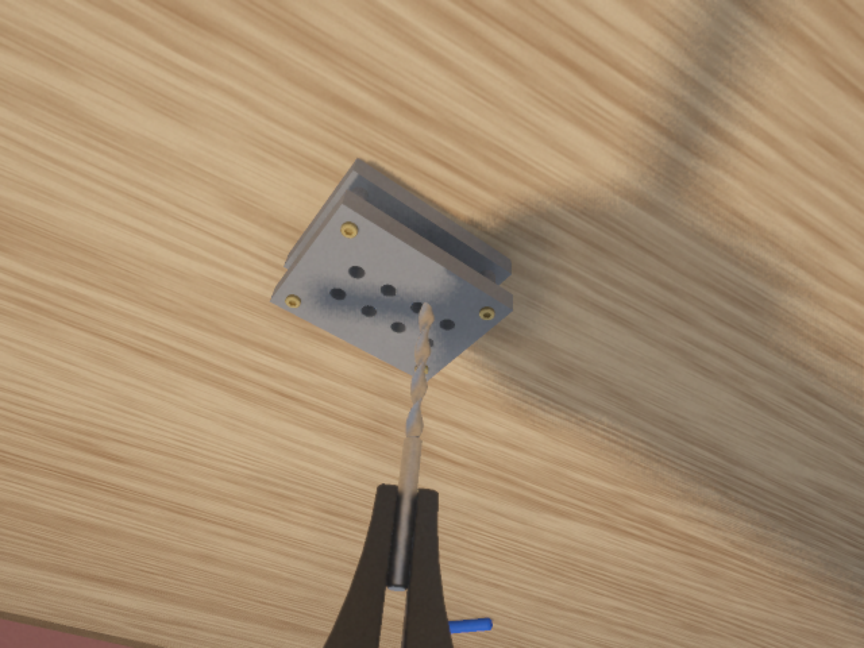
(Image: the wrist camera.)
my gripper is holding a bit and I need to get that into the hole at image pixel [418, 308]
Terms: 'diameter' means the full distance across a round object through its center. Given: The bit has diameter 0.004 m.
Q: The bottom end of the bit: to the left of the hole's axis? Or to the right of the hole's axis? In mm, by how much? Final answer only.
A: 2.5 mm right
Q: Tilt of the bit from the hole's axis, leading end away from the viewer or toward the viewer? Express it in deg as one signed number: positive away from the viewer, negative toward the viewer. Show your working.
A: If it were straight, the bit would be seen about 43° from end-on
It's seen about 51° from end-on
Its back end leans 51 - 43 = 8° away from the viewer, so its leading end points toward the viewer
Answer: -8
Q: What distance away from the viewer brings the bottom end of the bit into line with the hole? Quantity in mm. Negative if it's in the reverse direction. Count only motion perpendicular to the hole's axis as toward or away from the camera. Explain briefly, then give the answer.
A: Leading end at (427, 307), hole at (418, 308)
Gap along the axis ≈ 18.4 mm
Pushed straight in, it lands at (432, 262)
Its miss has a component of 47.6 px toward the viewer
Scale that way ≈ 2.61 px/mm
Offset = 47.6 / 2.61 = 18.2 mm
Answer: 18.2
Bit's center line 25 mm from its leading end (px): (418, 391)
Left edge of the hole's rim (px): (410, 307)
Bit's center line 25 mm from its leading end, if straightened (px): (419, 383)
